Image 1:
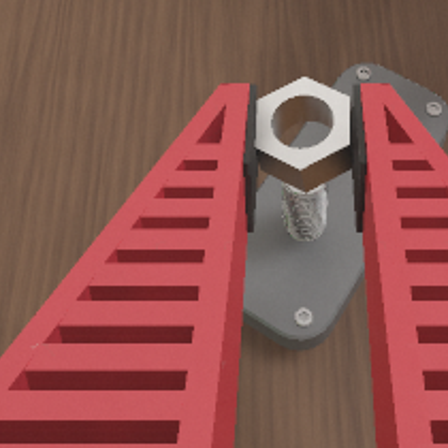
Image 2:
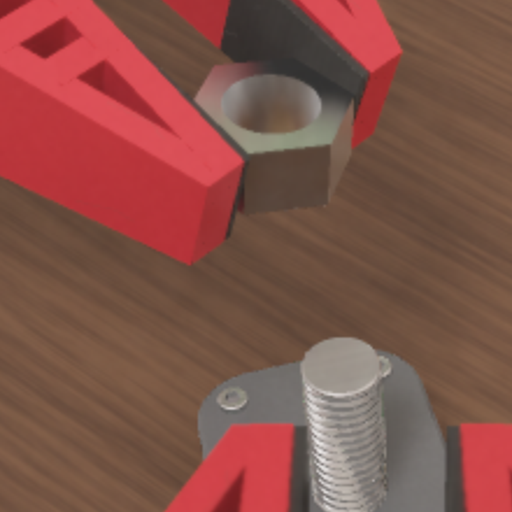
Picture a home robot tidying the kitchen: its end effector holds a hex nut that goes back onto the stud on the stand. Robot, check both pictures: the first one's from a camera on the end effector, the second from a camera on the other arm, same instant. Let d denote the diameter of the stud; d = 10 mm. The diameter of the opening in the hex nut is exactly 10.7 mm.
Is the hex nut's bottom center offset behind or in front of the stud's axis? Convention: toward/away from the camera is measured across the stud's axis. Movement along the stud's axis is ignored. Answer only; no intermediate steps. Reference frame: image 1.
In front
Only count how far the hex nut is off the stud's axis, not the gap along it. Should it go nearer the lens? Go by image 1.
No
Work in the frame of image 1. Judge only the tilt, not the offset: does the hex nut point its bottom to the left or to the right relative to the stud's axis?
Right
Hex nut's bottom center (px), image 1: [307, 147]
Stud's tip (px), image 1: [304, 173]
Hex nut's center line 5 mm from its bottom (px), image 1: [304, 132]
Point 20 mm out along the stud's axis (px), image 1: [304, 124]
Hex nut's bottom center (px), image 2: [269, 166]
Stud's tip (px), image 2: [341, 364]
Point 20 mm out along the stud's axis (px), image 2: [332, 244]
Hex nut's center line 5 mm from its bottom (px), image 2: [270, 130]
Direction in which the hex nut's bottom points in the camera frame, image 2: [-0.06, 0.72, 0.69]
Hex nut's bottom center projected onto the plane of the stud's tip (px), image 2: [287, 332]
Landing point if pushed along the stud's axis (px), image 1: [307, 212]
